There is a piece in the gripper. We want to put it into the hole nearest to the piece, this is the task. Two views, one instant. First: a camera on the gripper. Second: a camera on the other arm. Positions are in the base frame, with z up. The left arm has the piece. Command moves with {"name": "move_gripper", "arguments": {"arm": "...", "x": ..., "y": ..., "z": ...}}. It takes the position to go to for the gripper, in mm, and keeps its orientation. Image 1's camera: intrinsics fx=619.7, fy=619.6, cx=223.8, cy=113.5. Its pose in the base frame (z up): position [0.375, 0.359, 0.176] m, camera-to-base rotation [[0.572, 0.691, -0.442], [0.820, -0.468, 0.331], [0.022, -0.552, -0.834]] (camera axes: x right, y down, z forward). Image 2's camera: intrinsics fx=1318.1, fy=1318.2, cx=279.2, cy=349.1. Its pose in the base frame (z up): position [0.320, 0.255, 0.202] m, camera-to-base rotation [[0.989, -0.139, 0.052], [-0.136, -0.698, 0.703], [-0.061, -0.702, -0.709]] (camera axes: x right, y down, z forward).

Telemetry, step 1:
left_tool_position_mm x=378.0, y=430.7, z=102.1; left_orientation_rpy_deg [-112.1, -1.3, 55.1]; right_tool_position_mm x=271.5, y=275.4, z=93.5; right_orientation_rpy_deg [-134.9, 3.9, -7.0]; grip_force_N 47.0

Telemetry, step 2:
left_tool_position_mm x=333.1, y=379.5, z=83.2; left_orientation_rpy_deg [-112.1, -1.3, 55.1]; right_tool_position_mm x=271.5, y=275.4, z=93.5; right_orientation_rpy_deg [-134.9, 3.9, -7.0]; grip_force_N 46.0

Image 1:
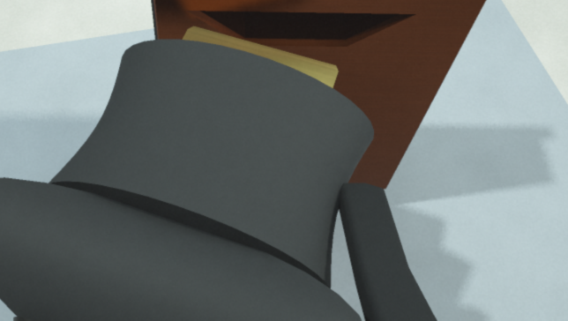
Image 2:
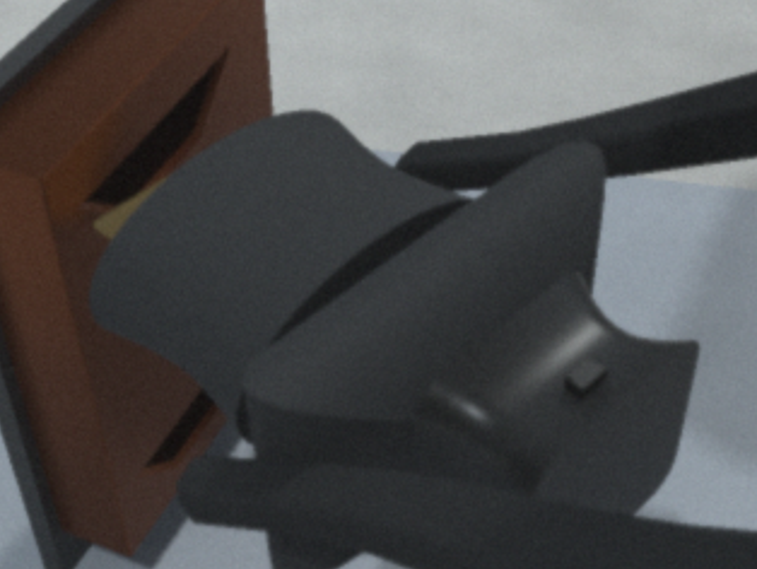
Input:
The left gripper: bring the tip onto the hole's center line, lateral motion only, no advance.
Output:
{"name": "move_gripper", "arguments": {"arm": "left", "x": 337.2, "y": 385.4, "z": 83.3}}
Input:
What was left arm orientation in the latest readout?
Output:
[-112.1, -1.3, 55.1]
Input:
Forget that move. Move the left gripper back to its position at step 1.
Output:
{"name": "move_gripper", "arguments": {"arm": "left", "x": 378.0, "y": 430.7, "z": 102.1}}
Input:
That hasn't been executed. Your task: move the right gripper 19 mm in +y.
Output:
{"name": "move_gripper", "arguments": {"arm": "right", "x": 271.5, "y": 294.4, "z": 93.5}}
